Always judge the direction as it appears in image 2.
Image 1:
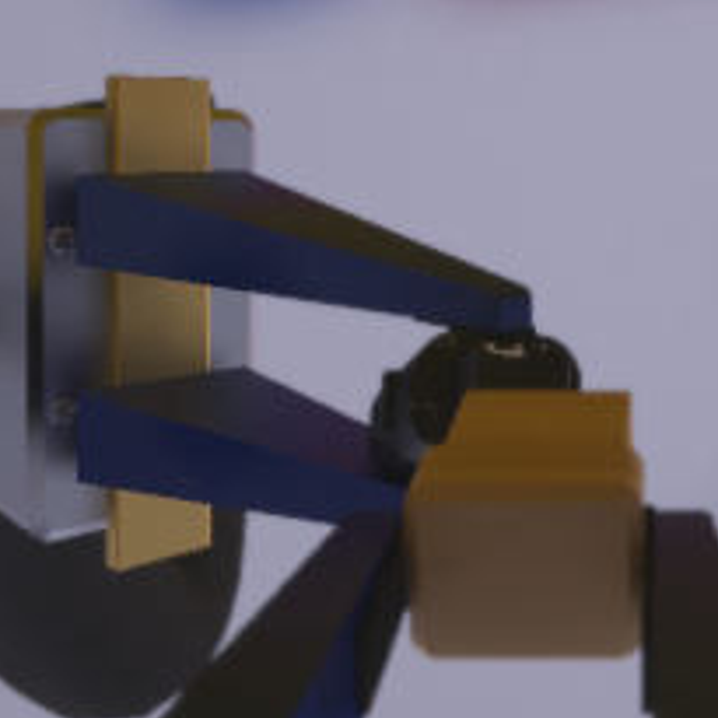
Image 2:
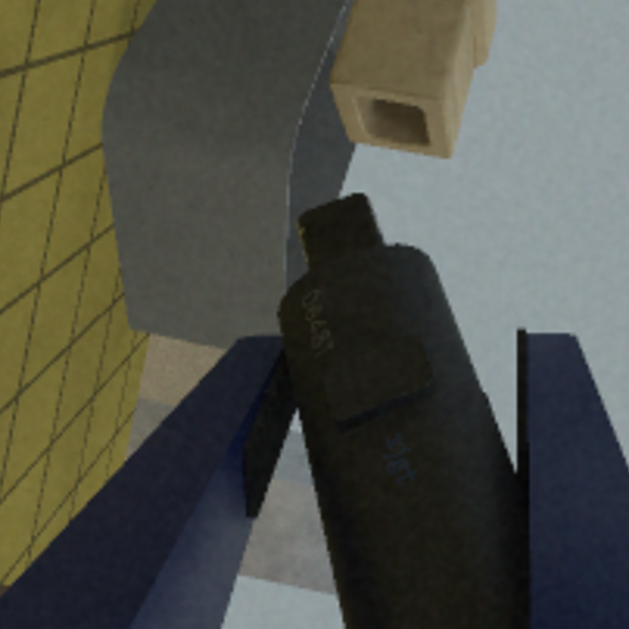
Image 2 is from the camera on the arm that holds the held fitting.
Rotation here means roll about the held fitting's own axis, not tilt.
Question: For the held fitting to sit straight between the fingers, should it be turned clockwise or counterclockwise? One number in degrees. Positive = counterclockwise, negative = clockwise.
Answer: -8
